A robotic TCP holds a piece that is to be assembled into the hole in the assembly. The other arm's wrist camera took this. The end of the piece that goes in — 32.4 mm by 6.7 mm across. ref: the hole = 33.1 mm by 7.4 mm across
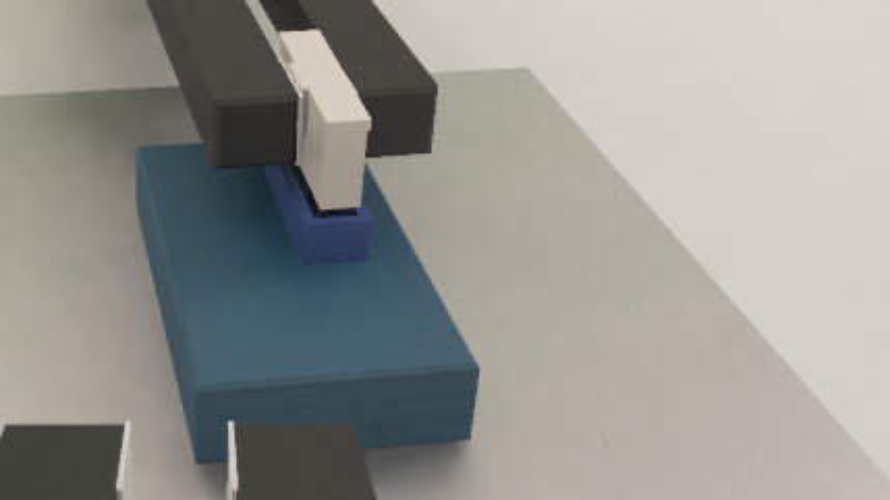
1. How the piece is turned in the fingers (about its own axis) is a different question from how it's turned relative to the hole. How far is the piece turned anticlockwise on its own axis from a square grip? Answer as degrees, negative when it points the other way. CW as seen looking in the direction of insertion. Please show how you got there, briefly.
Across its lower end, its midline runs from [297, 162] to [335, 159]
Square in the fingers, that would run from [297, 162] to [335, 159]
So it's rolled about 0°
Answer: 0

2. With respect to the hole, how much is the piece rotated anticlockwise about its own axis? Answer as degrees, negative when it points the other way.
1

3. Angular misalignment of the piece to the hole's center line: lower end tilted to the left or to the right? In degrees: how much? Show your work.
Lower end at [316, 161]
10 mm back along its center line: [320, 109]
If it were straight, that would be at [319, 107]
The difference has a component of 0.6 px to the right
At about 5.97 px/mm, that's 0.6 / 5.97 = 0.1 mm
Its back end leans asin(0.1 / 10) = 1° that way, so its lower end points to the left
Answer: 1° left

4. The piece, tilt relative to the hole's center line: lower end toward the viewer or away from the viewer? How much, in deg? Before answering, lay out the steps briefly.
If it were straight, the piece would be seen about 63° from end-on
It's seen about 61° from end-on
Its back end leans 63 - 61 = 2° toward the viewer, so its lower end points away from the viewer
Answer: 2° away
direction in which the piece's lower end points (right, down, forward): [-0.01, 0.83, 0.55]
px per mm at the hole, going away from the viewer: 2.7
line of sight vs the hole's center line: 63°
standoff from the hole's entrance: 1.9 mm
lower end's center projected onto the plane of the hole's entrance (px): [315, 170]
